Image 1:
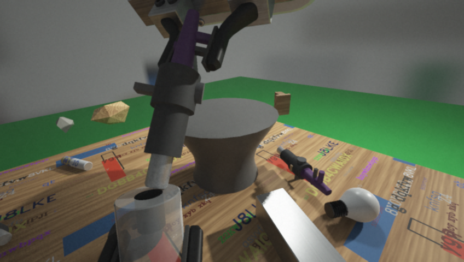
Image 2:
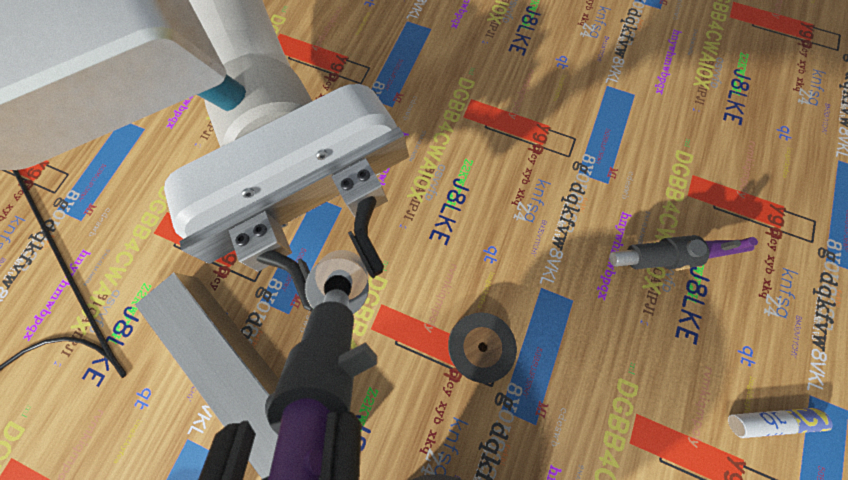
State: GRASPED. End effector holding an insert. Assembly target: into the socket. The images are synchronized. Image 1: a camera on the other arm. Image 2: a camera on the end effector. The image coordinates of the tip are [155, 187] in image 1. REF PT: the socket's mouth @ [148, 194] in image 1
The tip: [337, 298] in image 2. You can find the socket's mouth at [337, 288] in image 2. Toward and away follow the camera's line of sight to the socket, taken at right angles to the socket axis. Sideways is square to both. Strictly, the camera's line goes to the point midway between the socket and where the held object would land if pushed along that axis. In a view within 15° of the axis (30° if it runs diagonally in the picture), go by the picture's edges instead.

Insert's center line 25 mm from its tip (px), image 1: [169, 122]
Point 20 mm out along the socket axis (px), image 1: [143, 138]
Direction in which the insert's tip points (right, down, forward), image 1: [-0.14, 0.97, -0.22]
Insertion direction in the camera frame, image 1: [0.07, 1.00, 0.06]
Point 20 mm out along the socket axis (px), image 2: [332, 302]
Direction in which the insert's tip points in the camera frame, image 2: [-0.08, -0.39, 0.92]
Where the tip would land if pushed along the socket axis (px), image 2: [337, 297]
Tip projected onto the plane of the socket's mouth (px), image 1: [156, 190]
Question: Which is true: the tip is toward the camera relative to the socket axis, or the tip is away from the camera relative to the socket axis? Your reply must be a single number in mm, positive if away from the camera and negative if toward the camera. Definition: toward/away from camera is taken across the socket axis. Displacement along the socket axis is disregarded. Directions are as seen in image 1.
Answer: 2.1
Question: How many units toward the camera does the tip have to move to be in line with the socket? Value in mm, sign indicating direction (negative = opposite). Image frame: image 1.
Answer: 2.1
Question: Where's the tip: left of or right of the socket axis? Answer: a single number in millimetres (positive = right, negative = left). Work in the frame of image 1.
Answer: 2.5
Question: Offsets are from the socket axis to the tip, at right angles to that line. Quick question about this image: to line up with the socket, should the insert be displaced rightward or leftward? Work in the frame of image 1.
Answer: It should be displaced leftward.
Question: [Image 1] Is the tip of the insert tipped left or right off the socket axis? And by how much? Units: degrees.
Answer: Left, 18 degrees
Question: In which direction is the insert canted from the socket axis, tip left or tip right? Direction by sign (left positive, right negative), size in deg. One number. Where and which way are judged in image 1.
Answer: 18
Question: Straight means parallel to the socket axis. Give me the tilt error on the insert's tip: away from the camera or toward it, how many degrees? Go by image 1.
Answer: Toward the camera, 10°
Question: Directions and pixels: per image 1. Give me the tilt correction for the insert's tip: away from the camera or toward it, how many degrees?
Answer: Away from the camera, 10°
